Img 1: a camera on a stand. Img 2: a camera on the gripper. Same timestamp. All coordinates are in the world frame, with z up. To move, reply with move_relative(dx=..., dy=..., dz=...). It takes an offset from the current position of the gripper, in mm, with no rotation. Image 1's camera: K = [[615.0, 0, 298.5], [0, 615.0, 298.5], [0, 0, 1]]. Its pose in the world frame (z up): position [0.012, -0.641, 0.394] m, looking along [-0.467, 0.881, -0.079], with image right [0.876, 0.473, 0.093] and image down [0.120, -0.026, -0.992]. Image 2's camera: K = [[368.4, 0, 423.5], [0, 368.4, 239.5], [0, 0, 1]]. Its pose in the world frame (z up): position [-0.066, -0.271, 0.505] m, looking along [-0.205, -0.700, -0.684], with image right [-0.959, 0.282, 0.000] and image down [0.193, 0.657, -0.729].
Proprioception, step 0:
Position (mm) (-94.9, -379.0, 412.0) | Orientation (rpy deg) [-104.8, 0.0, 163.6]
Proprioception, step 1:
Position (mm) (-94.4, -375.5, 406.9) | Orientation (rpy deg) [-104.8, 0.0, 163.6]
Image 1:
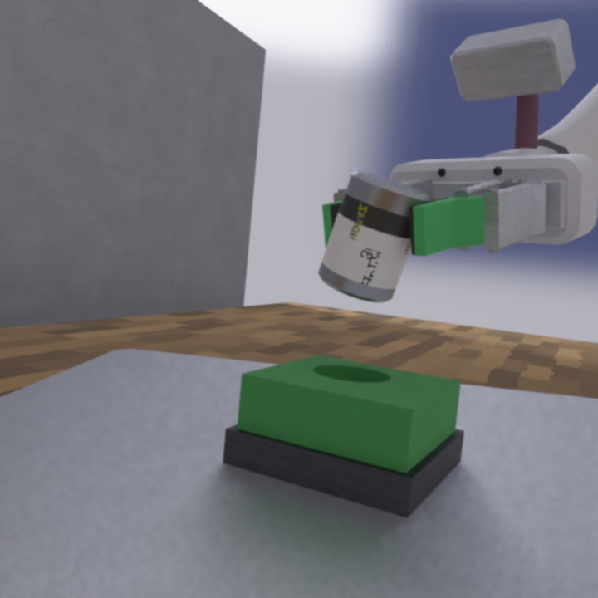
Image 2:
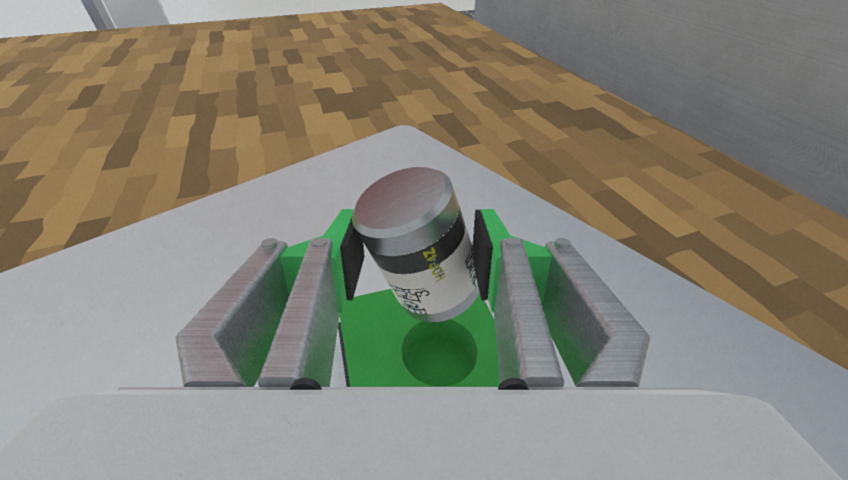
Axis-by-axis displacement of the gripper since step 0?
(0.5, 3.5, -5.1)
